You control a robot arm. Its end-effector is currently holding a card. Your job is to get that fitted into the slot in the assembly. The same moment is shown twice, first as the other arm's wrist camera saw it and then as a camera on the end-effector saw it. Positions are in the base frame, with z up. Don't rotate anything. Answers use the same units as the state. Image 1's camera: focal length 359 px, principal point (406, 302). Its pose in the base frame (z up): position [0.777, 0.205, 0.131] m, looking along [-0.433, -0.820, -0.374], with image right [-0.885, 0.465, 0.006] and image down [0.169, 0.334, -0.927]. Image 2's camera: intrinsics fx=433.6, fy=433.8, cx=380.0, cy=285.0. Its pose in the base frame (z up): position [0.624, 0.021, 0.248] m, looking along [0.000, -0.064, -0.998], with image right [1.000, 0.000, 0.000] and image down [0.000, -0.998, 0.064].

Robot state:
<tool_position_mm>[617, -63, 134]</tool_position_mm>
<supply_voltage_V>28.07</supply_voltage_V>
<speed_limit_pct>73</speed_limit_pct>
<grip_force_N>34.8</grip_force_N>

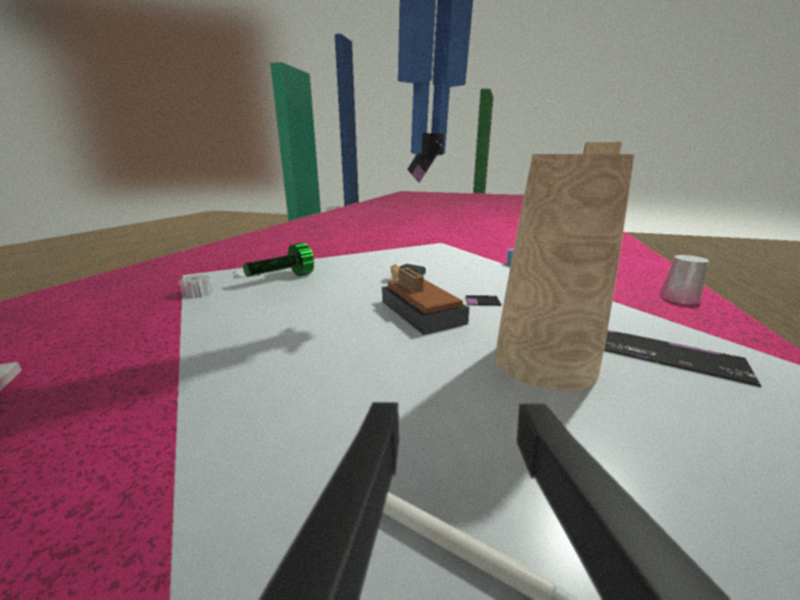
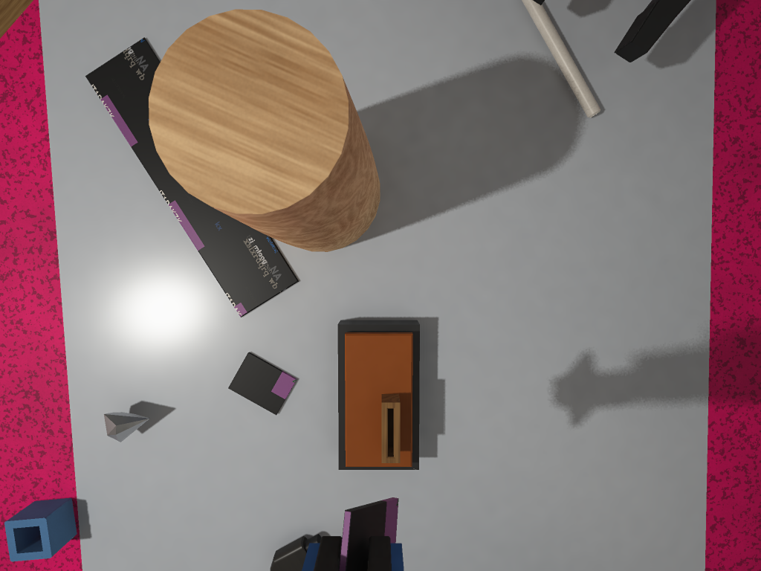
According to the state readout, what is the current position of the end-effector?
[617, -63, 134]
